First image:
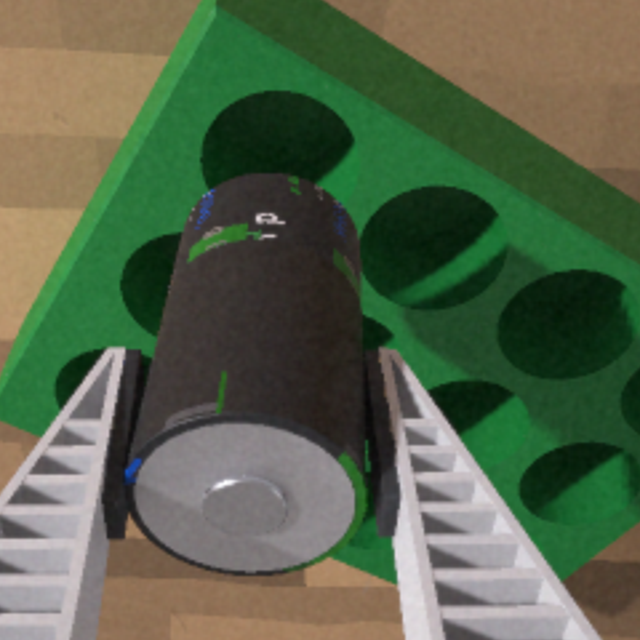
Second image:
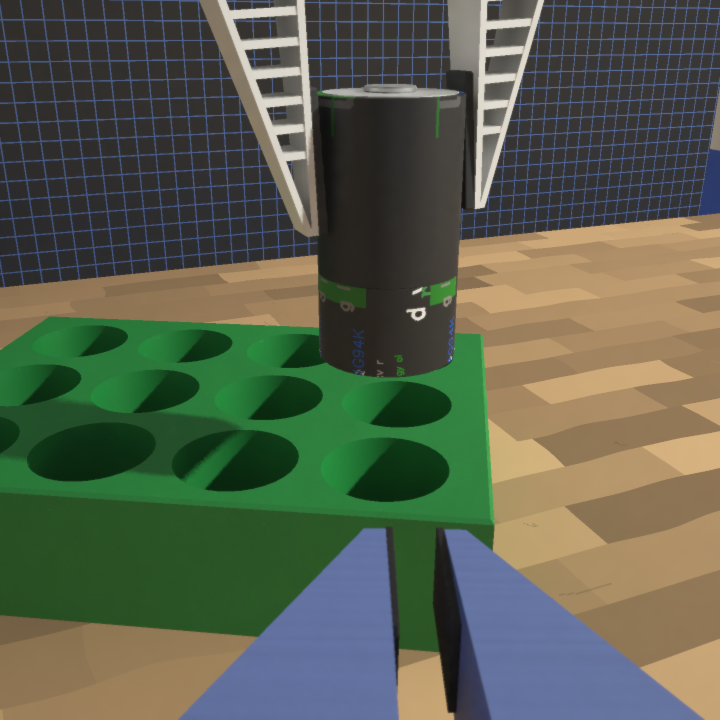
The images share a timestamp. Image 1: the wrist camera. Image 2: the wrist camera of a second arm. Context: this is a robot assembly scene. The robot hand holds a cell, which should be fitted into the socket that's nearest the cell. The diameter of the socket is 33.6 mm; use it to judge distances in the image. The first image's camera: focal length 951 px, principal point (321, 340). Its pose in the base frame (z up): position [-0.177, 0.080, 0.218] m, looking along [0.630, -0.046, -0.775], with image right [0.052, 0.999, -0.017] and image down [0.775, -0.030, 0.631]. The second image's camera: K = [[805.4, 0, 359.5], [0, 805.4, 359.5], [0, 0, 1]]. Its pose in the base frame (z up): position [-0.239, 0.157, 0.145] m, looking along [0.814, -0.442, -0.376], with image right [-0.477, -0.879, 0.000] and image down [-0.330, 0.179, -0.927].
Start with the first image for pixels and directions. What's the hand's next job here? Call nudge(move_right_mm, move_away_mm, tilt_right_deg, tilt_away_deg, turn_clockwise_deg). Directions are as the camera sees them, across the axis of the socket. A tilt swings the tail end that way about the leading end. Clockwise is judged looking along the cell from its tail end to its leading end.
nudge(0.0, -0.1, 0, 0, 0)

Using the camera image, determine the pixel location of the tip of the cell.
(271, 250)

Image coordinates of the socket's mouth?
(280, 165)

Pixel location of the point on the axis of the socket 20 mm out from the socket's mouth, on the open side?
(274, 215)

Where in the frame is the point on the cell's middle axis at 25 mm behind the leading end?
(262, 335)

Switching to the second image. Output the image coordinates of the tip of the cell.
(386, 352)

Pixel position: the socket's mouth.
(385, 467)

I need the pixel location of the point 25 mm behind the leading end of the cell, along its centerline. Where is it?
(387, 253)

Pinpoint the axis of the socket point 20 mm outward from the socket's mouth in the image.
(386, 397)

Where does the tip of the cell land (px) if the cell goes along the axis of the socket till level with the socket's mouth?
(385, 467)

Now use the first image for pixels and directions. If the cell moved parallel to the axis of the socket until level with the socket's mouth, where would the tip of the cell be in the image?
(280, 165)
